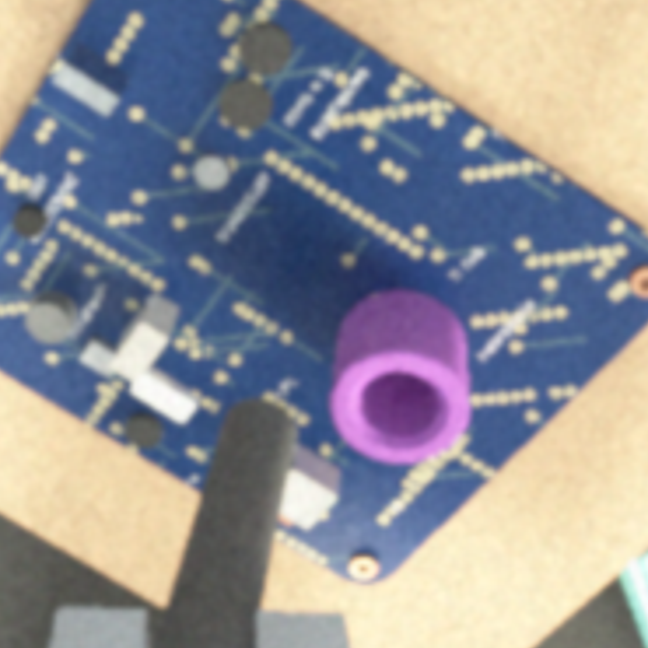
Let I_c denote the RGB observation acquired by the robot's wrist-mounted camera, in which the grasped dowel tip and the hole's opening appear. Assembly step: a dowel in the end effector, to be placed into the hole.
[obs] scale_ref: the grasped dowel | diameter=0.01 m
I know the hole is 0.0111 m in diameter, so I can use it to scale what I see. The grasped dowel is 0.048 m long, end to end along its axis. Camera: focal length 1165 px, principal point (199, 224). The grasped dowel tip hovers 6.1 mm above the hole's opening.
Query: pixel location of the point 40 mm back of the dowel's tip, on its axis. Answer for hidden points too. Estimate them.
(205, 641)

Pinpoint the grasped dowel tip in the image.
(260, 427)

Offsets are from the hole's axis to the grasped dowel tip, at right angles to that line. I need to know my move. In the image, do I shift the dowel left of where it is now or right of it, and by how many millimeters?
Right of it, 18.1 mm

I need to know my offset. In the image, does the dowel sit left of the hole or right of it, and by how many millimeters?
Left of it, 18.1 mm

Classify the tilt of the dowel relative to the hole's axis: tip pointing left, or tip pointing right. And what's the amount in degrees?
Right, 1°

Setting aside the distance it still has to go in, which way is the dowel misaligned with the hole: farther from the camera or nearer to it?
Farther

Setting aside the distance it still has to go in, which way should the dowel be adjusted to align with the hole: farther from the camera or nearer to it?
Nearer

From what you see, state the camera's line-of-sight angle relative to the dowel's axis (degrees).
34°

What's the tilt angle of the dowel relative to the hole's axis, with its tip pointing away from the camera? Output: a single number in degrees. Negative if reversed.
+3

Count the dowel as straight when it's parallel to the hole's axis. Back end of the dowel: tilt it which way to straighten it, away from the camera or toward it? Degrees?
Away from the camera, 3°

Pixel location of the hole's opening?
(398, 409)

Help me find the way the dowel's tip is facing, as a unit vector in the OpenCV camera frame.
[0.19, -0.39, 0.90]

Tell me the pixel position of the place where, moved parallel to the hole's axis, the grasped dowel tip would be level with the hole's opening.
(265, 401)
